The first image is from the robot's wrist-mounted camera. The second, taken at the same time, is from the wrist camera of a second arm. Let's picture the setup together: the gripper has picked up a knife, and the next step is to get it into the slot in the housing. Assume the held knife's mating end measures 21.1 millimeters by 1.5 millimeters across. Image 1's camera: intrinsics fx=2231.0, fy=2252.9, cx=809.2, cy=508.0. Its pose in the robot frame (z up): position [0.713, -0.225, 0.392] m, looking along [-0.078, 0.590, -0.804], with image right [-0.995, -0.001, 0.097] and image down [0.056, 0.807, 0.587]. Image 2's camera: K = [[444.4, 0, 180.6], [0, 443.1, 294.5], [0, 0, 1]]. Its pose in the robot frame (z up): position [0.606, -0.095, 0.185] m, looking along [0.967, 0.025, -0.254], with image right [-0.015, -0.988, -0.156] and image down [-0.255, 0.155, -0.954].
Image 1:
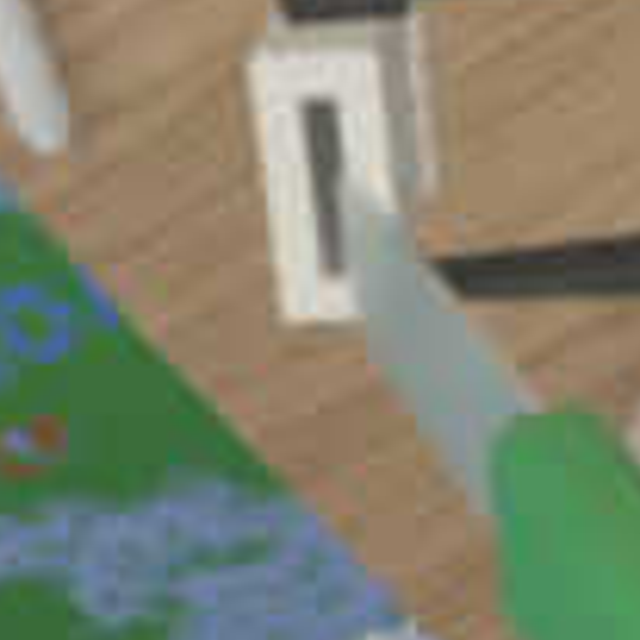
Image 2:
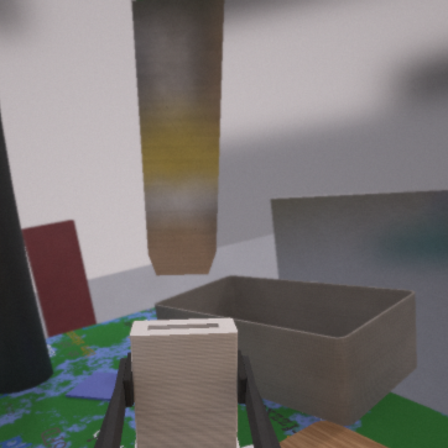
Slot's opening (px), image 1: (329, 190)
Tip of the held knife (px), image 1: (348, 245)
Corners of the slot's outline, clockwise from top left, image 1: (298, 98), (336, 96), (358, 279), (321, 280)
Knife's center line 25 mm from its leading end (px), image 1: (405, 322)
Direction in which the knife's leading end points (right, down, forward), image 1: [-0.42, -0.43, 0.80]
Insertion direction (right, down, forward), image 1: [-0.10, -0.48, 0.87]
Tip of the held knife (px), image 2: (182, 274)
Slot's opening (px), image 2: (183, 326)
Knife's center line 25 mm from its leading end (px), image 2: (181, 200)
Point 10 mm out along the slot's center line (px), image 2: (182, 298)
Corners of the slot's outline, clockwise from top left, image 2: (148, 325), (218, 323), (219, 327), (147, 329)
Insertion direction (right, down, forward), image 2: [0.03, 0.97, 0.25]
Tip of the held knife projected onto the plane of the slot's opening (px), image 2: (183, 330)
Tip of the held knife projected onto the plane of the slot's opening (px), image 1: (361, 188)
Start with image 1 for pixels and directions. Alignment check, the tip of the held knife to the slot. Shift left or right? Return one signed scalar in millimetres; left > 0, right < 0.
3.8
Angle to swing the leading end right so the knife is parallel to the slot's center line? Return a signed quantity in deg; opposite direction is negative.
18
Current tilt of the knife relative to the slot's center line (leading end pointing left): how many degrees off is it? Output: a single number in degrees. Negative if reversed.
18
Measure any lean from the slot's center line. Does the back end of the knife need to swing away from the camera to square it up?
Yes
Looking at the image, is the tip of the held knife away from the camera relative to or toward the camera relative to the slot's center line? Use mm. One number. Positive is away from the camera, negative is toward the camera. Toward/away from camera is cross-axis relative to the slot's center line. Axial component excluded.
-1.4
